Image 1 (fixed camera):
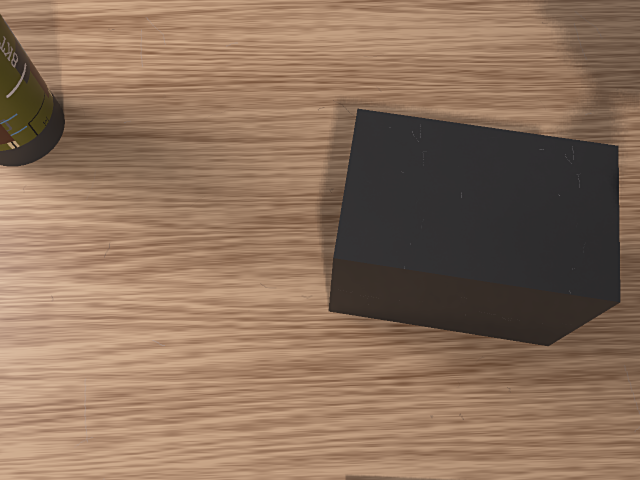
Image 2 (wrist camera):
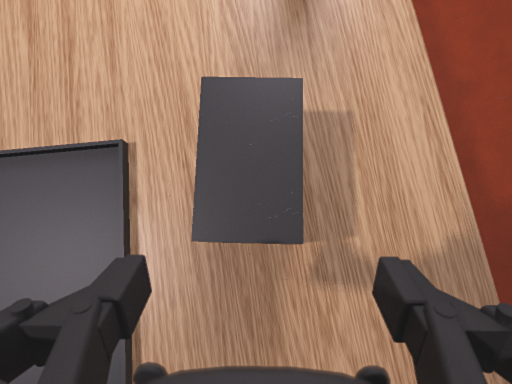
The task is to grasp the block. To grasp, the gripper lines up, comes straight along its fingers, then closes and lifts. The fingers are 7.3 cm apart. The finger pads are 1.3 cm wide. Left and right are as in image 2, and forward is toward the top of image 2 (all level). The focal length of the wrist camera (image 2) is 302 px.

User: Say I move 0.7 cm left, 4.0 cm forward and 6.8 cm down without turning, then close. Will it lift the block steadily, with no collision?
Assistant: Yes

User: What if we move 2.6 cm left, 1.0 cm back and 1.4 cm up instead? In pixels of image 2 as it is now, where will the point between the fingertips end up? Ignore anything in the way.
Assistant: (164, 317)

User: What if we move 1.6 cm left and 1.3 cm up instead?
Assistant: (203, 278)

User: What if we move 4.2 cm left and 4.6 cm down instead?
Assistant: (173, 265)

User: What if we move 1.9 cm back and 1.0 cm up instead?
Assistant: (261, 348)
